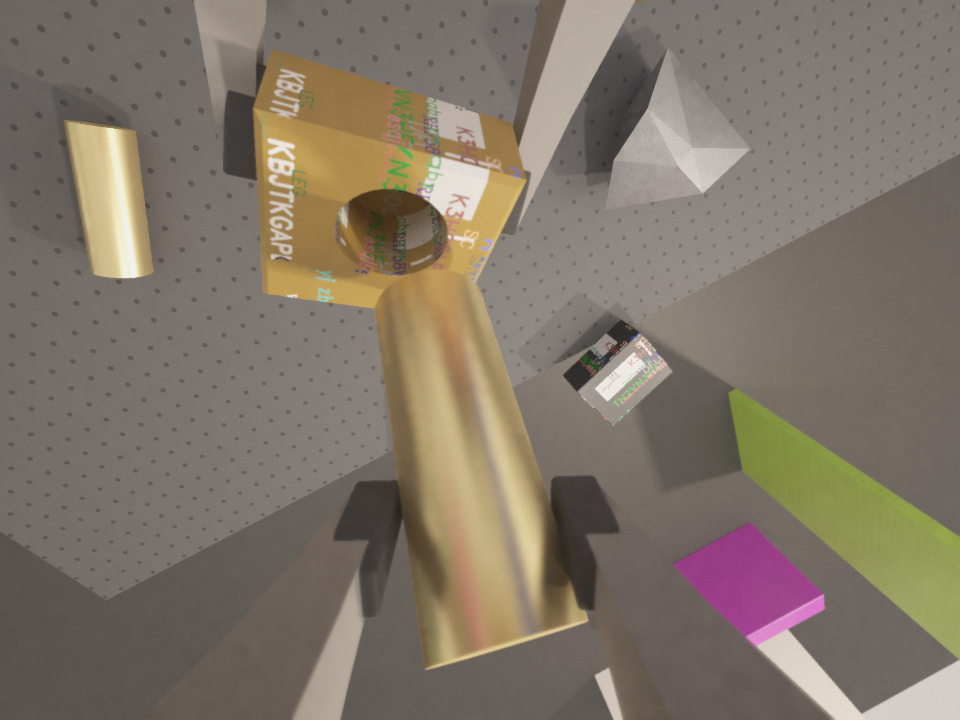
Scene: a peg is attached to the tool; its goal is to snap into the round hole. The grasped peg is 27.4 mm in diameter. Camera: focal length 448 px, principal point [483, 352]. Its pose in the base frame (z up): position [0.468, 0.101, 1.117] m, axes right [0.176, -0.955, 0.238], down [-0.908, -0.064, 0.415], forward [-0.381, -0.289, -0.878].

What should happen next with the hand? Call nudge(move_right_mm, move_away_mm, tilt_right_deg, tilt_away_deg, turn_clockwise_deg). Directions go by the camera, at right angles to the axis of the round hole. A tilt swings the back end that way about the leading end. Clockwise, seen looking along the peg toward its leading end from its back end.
nudge(-8.7, -8.9, -7, 2, 0)
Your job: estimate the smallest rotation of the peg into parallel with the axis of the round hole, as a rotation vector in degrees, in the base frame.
[-6, -4, -4]
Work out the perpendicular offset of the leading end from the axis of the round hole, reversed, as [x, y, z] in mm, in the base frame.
[6.2, 10.1, 3.9]
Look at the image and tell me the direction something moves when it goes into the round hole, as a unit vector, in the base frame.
[0.53, 0.00, -0.85]
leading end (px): [429, 309]
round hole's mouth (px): [392, 236]
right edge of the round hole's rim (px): [448, 237]
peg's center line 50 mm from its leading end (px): [474, 503]
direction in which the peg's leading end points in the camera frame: [-0.24, -0.80, 0.55]
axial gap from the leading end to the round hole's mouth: 16.7 mm
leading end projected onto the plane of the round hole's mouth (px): [426, 261]
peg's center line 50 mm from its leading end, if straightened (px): [440, 511]
